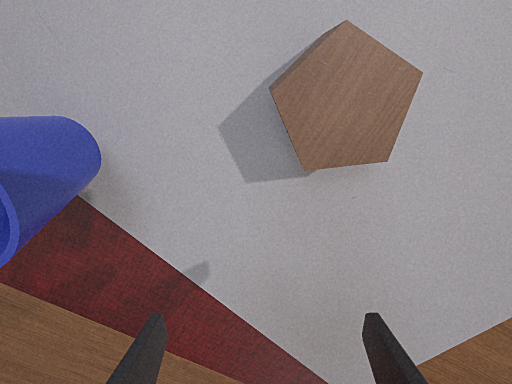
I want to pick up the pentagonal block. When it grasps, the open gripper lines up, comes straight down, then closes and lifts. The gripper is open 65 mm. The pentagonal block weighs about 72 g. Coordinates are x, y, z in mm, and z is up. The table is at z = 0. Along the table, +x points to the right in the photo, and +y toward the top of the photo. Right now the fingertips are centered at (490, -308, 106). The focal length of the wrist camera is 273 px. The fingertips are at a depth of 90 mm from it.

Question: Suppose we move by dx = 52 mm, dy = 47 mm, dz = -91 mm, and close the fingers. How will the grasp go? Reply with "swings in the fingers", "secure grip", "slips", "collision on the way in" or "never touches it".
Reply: collision on the way in

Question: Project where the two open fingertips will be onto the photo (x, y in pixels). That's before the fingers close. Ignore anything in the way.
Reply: (297, 130) and (413, 128)

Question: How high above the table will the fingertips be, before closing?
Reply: 14 mm
